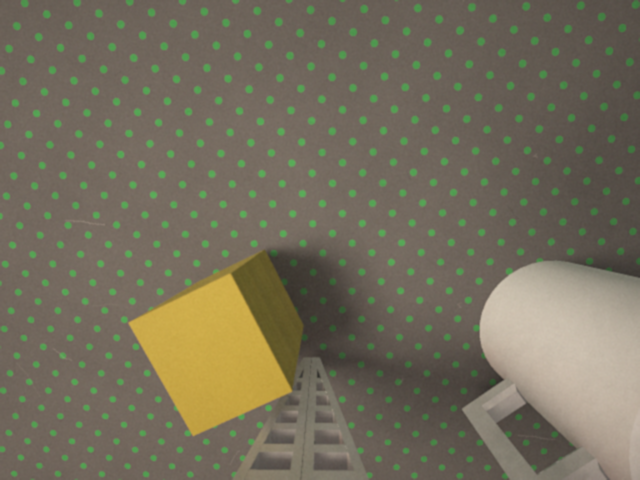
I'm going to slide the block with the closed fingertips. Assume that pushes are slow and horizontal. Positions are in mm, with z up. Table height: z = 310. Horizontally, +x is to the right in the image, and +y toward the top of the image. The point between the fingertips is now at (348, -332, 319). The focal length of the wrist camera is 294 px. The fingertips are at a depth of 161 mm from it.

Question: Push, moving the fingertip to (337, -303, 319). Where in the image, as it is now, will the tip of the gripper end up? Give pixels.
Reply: (291, 316)

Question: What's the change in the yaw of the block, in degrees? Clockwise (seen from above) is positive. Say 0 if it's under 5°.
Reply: -19
